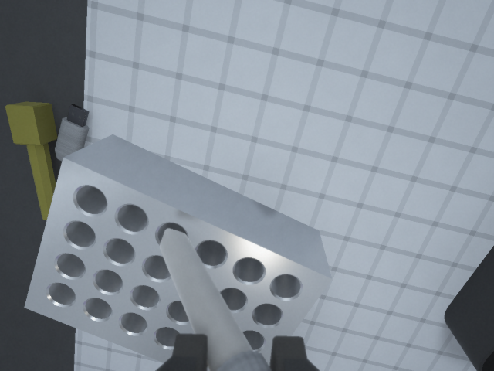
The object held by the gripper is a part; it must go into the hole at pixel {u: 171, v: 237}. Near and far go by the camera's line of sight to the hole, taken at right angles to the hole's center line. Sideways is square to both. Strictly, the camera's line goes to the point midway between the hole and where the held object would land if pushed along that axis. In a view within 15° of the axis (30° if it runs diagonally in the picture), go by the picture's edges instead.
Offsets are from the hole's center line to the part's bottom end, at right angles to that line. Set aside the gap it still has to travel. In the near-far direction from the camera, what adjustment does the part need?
Move it farther from the camera.

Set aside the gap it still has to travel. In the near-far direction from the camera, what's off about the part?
It's too near the camera.

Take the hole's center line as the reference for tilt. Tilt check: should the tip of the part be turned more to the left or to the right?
right
